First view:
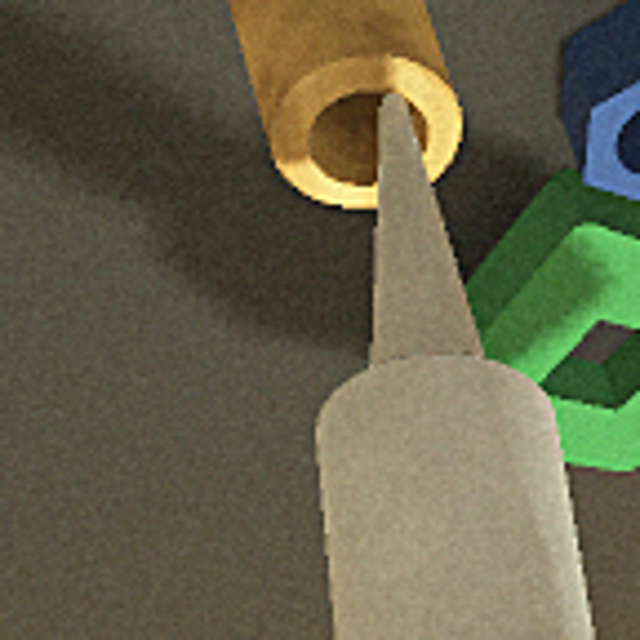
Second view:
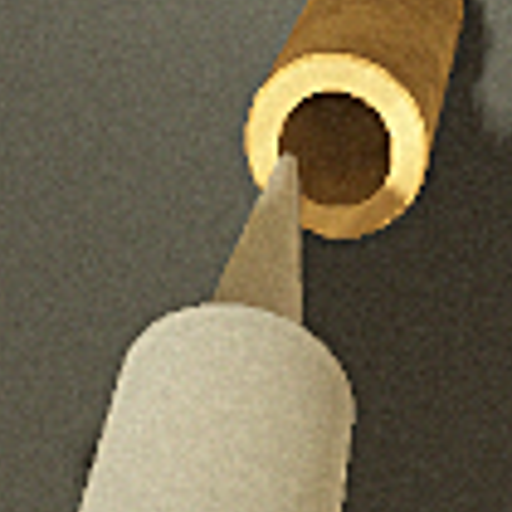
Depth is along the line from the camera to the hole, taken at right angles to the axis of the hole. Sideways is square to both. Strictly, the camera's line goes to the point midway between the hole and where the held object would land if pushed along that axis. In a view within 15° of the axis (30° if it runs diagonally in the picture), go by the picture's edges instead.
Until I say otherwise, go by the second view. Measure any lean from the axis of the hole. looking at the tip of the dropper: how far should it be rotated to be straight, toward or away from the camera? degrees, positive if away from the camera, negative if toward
+7°
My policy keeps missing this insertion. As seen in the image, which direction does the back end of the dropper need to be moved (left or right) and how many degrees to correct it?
Left, 6 degrees
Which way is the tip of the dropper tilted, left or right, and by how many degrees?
Left, 6 degrees
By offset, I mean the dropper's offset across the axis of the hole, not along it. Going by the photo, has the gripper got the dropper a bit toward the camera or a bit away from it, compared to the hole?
A bit away from the camera, 2.7 mm.
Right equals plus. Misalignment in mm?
-3.2 mm
